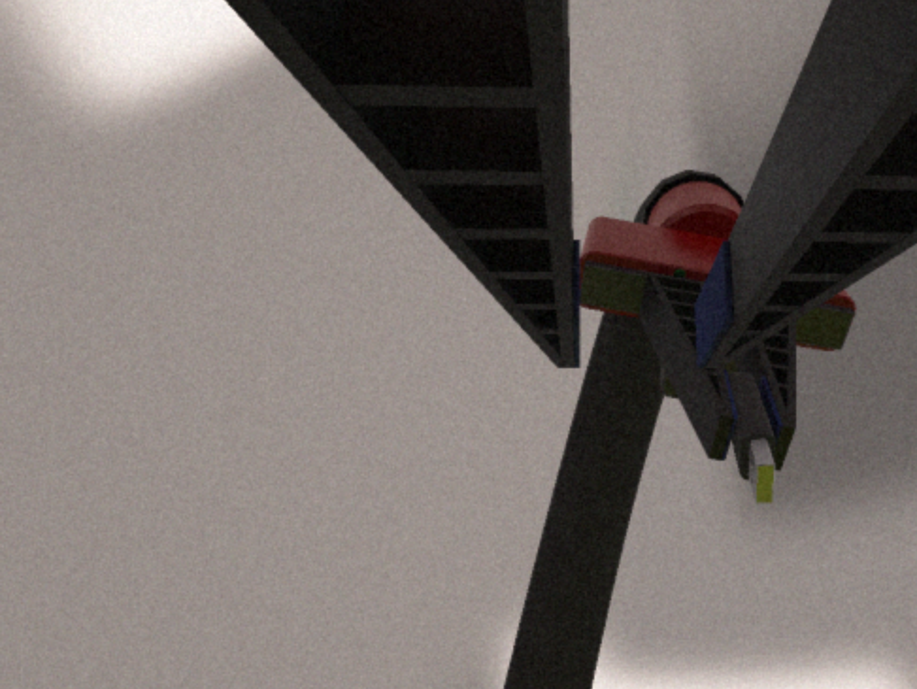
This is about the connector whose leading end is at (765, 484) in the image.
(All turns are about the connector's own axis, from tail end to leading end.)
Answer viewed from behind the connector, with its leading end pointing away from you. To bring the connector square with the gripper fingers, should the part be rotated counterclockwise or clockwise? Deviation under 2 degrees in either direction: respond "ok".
Counterclockwise
